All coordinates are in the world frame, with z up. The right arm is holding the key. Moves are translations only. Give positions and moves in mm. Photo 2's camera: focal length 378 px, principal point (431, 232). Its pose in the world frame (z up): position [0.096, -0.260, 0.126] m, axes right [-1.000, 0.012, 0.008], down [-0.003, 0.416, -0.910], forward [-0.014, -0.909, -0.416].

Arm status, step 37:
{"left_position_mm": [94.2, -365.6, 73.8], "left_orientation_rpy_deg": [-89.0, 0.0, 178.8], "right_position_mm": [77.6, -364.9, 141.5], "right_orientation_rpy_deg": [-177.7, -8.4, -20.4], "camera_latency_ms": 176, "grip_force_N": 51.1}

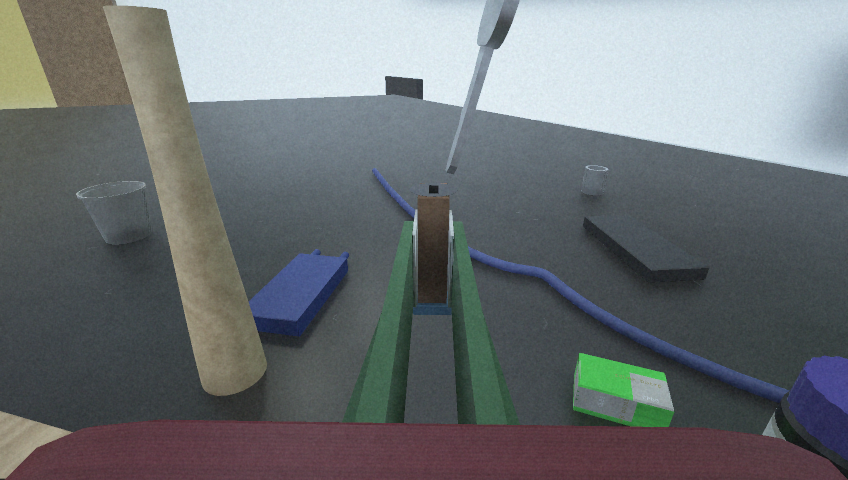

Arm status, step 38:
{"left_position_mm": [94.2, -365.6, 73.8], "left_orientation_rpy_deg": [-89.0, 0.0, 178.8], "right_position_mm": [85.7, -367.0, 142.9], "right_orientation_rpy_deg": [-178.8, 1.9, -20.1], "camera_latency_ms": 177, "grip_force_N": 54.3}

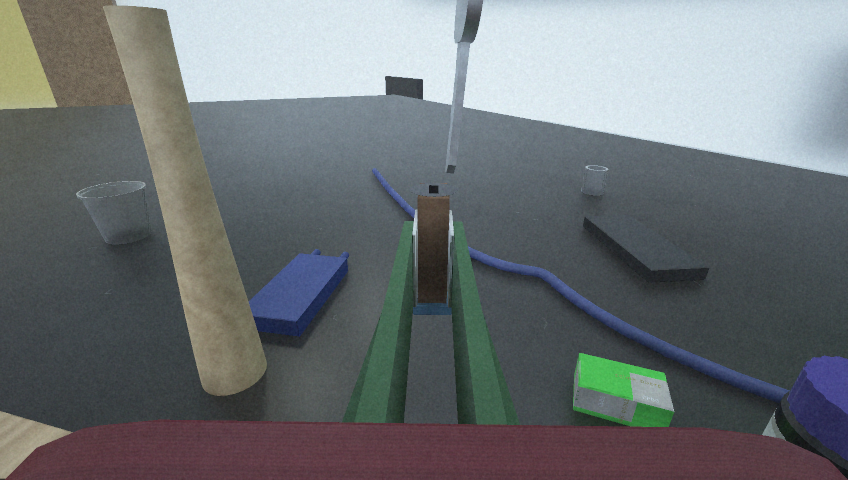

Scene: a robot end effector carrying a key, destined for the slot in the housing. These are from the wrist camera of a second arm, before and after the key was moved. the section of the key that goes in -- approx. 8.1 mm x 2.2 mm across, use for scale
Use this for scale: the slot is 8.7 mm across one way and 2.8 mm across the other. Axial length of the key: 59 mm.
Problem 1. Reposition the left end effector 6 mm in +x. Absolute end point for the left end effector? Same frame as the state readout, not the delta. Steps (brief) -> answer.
Now at [94.2, -365.6, 73.8]
Move by [6.0, 0.0, 0.0]
x: 94.2 + 6.0 = 100.2
y: -365.6 + 0.0 = -365.6
z: 73.8 + 0.0 = 73.8
=> [100.2, -365.6, 73.8]
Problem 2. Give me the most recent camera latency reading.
177 ms
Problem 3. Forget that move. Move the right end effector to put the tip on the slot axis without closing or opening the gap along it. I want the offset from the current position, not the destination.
[4.5, 0.0, 0.0]
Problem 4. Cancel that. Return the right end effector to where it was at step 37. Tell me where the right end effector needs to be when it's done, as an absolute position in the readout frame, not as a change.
[77.6, -364.9, 141.5]
